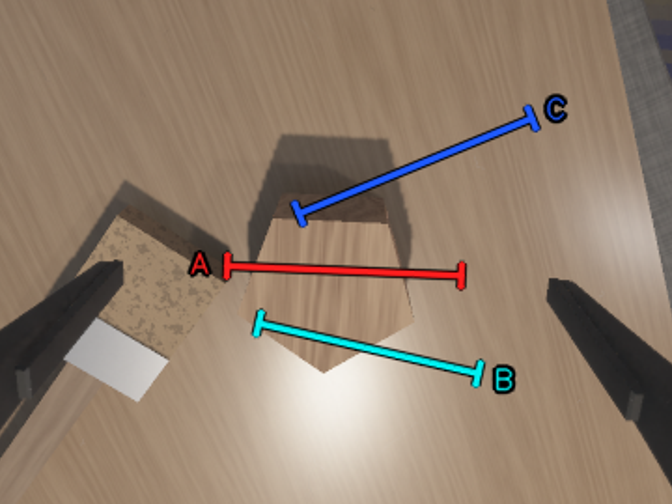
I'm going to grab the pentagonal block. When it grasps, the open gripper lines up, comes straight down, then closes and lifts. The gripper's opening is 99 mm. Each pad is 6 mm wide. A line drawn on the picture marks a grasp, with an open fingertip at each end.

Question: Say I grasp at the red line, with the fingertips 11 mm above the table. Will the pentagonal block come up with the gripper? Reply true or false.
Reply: true
